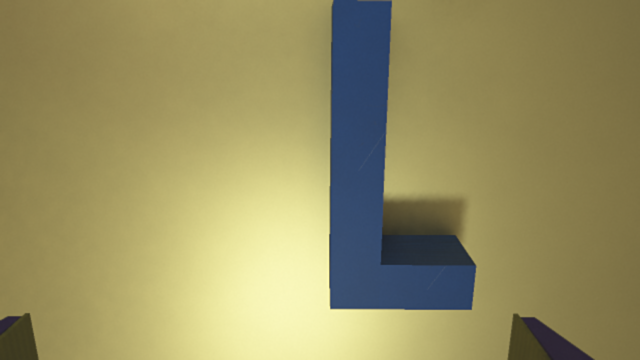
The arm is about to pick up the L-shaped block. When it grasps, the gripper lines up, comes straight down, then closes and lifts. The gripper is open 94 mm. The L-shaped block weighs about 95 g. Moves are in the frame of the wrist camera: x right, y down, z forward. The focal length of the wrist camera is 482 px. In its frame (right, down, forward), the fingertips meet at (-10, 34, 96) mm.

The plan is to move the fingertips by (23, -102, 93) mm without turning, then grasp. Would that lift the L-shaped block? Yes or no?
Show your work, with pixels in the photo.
Open fingertips: (233, 6) and (473, 6)
Their height above the table: 10 mm
Way in: clear.
The fingers overlap it by 21 mm from their tips.
Width at the pads: 19 mm
Once gripped, the pads press on it head-on.
Weight: about 95 g
Center of mass: (371, 187), 71 mm horizontally from the middle of where it's gripped
The pads can hold that.
Answer: Yes
